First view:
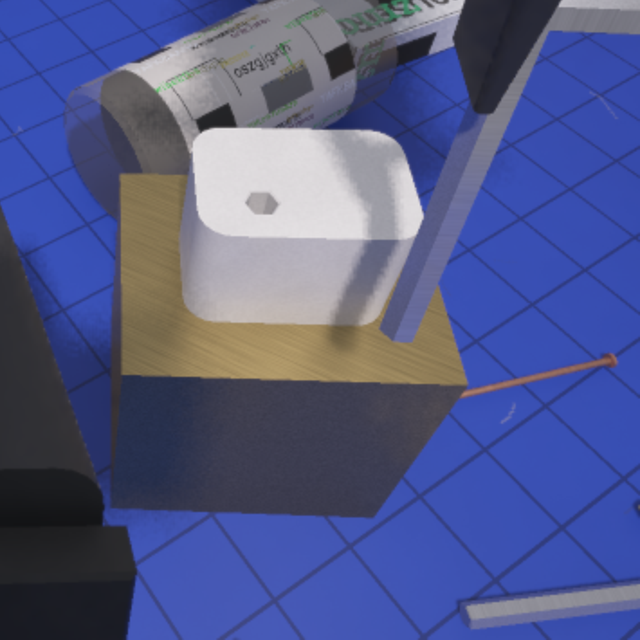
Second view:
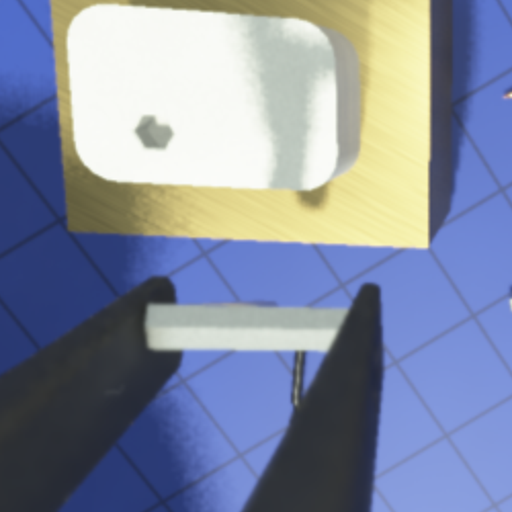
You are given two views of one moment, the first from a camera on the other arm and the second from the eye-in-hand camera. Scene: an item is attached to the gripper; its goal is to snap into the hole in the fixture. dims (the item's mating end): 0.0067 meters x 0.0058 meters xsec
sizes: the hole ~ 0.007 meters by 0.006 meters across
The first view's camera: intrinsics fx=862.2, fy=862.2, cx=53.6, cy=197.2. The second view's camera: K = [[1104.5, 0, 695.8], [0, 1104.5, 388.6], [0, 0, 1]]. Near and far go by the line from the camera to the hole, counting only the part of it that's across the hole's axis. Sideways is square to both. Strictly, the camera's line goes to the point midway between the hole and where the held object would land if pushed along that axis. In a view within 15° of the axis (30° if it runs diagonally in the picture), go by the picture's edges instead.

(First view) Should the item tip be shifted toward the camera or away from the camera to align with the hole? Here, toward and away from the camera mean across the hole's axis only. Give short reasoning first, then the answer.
The first view: tip at (397, 331), hole at (262, 201)
The second view: tip at (266, 315), hole at (153, 131)
Let g be the gap along the axis, d the offset away from the first view's camera, and s the offset to the right in the first view
s ≈ 31.3 mm
In the first view it looks -16.7 mm out along the axis: 0.67 g + 0.74 d - 0.1 s = -16.7
In the second view it looks -11.6 mm out along the axis: 0.3 g - 0.54 d - 0.79 s = -11.6
Solving: g = 4.1 mm, d = -22.0 mm
So: Away

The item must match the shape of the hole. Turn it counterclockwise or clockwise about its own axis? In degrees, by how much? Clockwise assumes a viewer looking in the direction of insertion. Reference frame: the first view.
Clockwise, 1 degree

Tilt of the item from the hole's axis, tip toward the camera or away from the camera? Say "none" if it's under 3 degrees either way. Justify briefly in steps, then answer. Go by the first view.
Tip at (397, 331)
30 mm back along its center line: (451, 201)
If it were straight, that would be at (453, 225)
The difference has a component of 24.6 px away from the camera
At about 4.66 px/mm, that's 24.6 / 4.66 = 5.3 mm
Its tail end leans asin(5.3 / 30) = 10° that way, so its tip points toward the camera
So: Toward
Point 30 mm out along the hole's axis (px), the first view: (289, 94)
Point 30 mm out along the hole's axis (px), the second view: (91, 139)
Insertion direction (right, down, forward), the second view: [-0.15, -0.26, 0.95]
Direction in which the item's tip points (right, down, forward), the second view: [-0.19, -0.09, 0.98]
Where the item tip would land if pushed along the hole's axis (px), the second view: (270, 312)
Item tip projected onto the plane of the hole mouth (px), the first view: (391, 342)
